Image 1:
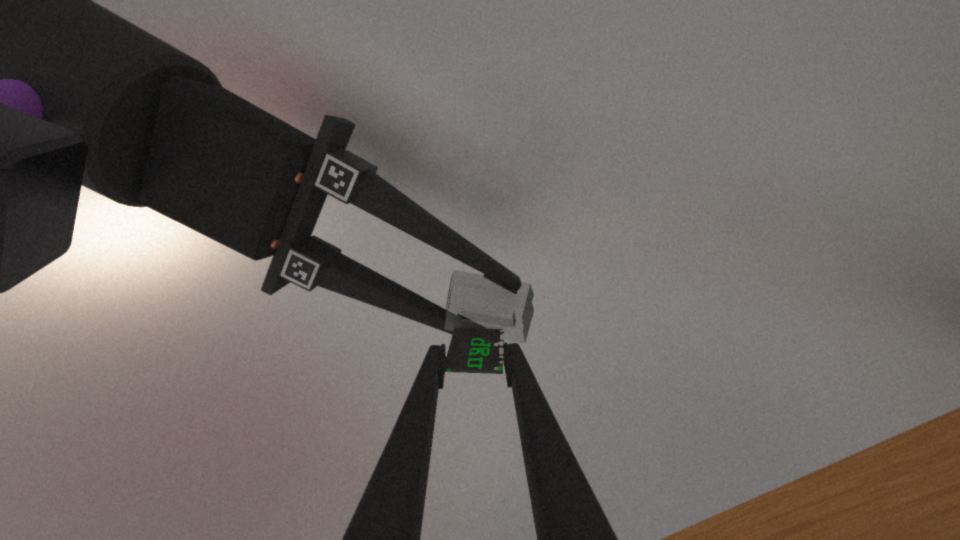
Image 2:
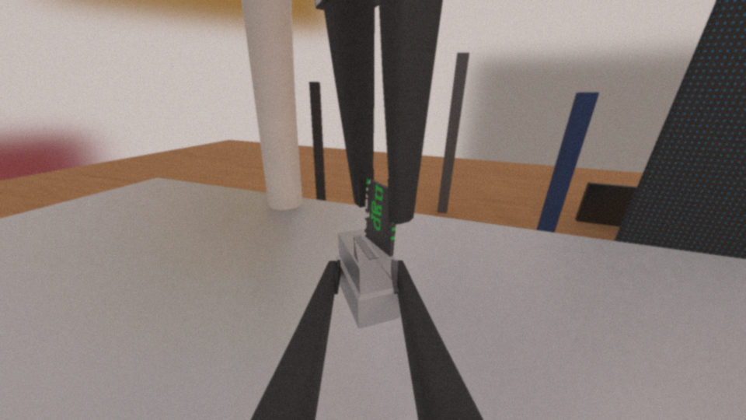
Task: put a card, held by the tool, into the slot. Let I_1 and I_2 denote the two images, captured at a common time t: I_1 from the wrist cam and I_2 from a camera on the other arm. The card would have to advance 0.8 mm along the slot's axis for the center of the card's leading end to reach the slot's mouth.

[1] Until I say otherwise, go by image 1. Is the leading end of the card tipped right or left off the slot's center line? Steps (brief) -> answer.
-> Leading end at (479, 330)
30 mm back along its center line: (473, 368)
If it were straight, that would be at (477, 366)
The difference has a component of 4.1 px left
At about 2.47 px/mm, that's 4.1 / 2.47 = 1.7 mm
Its tail end leans asin(1.7 / 30) = 3° that way, so its leading end points right
Final answer: Right
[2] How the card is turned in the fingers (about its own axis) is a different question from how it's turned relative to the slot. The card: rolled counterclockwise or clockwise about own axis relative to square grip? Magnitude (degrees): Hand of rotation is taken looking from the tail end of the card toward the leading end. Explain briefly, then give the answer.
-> Across its leading end, its midline runs from (454, 329) to (504, 330)
Square in the fingers, that would run from (454, 329) to (504, 330)
So it's rolled about 0°
Final answer: 0°
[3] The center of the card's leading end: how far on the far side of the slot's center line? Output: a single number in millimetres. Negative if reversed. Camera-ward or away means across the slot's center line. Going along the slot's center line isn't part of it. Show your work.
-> Image 1: leading end at (479, 330), slot at (488, 320)
Image 2: leading end at (377, 245), slot at (364, 245)
Let g be the gap along the axis, d the offset away from image 1's camera, and s the offset to the right in image 1
s ≈ -4.4 mm
In image 1 it looks 4.8 mm out along the axis: 0.46 g + 0.89 d + 0.02 s = 4.8
In image 2 it looks 0.0 mm out along the axis: 0.89 g + 0.22 d + 0.4 s = 0.0
Solving: g = 0.7 mm, d = 5.1 mm
Final answer: 5.1
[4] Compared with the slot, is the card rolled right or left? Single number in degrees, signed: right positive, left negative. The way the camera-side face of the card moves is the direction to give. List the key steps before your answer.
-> Across its leading end, its midline runs from (454, 329) to (504, 330)
Matched to the slot, that would run from (454, 325) to (503, 335)
So it's rolled about 11° left
Final answer: -11
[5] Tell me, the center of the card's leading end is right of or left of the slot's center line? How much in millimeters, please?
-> 4.4 mm left
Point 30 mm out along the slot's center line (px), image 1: (488, 354)
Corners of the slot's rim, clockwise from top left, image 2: (353, 236), (360, 235), (377, 256), (369, 258)
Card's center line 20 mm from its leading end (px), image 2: (380, 208)
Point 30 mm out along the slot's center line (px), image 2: (364, 189)
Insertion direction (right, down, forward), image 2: [0.00, 0.94, 0.35]
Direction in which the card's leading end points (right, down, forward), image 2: [-0.05, 0.92, 0.38]
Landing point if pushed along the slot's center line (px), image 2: (377, 246)
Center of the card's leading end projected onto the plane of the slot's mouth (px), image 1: (479, 329)
